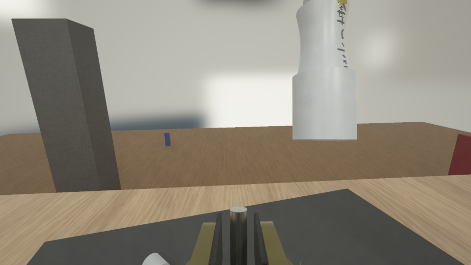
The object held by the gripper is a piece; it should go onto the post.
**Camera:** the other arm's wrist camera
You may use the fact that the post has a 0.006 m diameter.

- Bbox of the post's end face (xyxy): [230, 206, 247, 212]
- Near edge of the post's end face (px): (237, 212)
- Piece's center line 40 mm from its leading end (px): (321, 5)
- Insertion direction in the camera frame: [0.00, 1.00, -0.02]
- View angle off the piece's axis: 89.2°
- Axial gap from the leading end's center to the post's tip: 24 mm
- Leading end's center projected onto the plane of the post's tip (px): (324, 223)
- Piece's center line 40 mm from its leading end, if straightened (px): (321, 5)
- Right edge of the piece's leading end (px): (355, 140)
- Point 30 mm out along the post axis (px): (238, 124)
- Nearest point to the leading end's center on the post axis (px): (238, 139)
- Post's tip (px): (238, 209)
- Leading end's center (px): (323, 140)
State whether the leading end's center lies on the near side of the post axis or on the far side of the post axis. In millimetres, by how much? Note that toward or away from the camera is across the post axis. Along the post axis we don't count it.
Near side, 8 mm
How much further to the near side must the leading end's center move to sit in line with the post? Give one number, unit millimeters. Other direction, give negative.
-8
